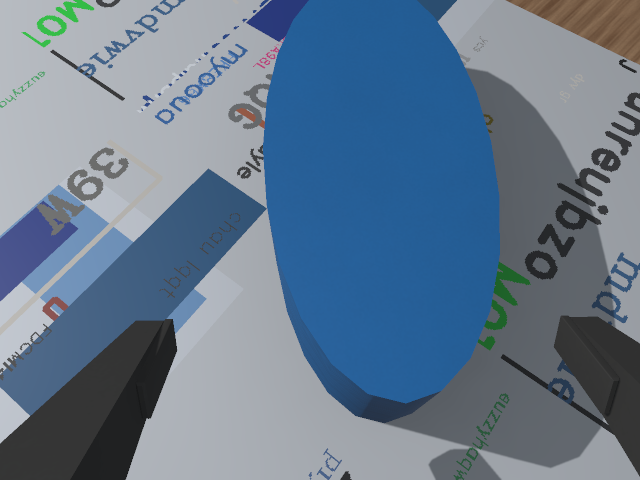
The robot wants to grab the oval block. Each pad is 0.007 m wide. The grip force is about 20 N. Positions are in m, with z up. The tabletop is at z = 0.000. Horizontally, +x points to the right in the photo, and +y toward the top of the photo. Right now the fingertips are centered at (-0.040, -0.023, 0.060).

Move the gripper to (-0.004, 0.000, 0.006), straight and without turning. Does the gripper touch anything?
Yes.
